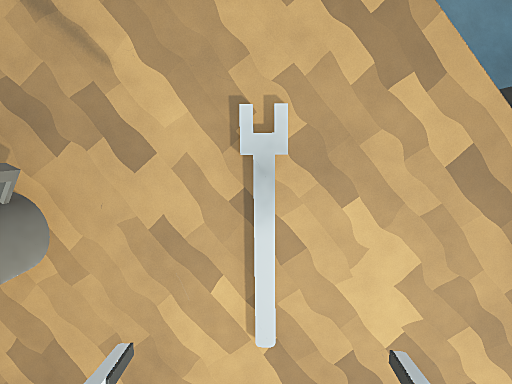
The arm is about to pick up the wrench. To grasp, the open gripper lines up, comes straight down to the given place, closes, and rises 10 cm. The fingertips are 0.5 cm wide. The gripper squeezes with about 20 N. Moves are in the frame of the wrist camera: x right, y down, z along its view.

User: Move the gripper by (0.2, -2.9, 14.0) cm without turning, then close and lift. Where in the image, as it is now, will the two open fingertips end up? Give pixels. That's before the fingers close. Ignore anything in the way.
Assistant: (206, 221) and (314, 223)

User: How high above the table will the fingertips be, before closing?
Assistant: 1.2 cm

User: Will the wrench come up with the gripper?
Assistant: No.

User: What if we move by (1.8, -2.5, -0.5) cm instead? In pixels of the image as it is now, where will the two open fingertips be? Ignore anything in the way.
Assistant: (185, 275) and (454, 282)

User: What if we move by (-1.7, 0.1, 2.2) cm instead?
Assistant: (113, 324) and (323, 330)

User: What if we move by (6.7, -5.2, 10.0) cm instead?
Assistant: (295, 192) and (426, 194)

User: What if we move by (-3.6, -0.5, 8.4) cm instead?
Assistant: (128, 269) and (268, 273)

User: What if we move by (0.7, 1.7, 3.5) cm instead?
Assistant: (181, 346) and (371, 352)

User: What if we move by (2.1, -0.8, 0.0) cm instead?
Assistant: (197, 324) and (453, 332)

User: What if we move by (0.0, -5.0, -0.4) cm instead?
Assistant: (128, 197) and (394, 202)
